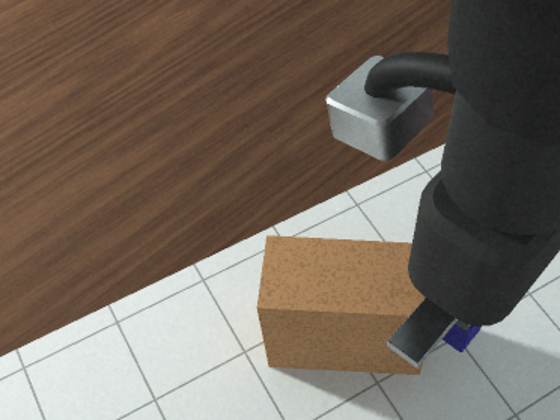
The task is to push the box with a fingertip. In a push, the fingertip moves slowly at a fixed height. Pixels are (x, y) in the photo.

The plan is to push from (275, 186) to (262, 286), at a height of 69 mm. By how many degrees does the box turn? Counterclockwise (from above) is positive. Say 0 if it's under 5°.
32
